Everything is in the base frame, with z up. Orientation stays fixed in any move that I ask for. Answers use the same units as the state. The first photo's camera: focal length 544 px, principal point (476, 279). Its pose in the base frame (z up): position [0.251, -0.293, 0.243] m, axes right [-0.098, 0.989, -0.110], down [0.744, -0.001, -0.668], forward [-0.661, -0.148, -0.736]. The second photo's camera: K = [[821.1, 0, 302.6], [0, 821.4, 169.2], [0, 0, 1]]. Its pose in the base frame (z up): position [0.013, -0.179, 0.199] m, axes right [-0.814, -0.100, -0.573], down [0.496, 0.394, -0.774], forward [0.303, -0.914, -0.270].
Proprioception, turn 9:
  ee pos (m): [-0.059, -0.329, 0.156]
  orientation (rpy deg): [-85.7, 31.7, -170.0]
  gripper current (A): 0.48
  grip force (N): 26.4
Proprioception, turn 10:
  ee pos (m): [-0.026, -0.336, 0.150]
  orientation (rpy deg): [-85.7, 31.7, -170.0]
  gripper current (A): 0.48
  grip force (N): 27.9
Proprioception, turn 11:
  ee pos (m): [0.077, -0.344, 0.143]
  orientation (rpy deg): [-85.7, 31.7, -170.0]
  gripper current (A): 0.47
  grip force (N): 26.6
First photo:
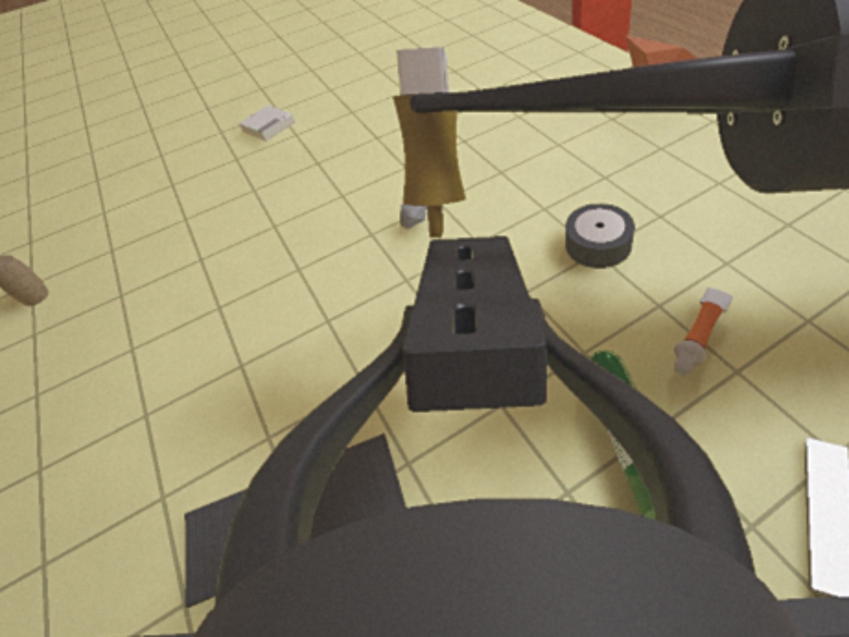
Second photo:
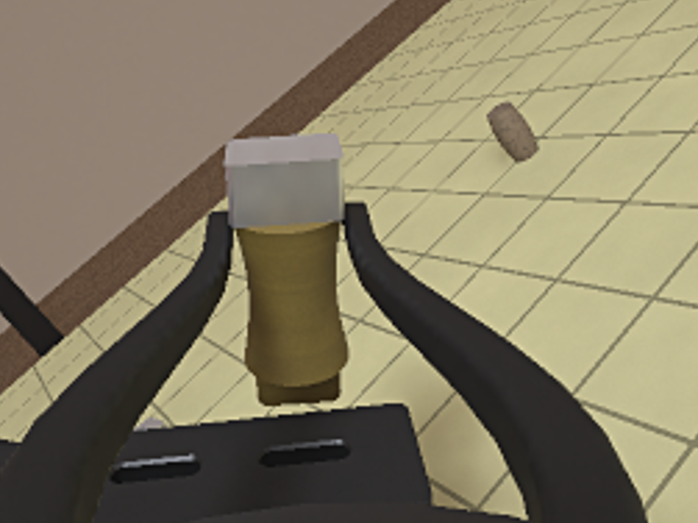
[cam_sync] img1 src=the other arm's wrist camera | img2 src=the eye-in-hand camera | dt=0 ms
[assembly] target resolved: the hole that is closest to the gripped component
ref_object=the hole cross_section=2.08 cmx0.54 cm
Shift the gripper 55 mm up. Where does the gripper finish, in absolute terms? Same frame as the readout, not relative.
[0.077, -0.344, 0.198]
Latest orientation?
[-85.7, 31.7, -170.0]
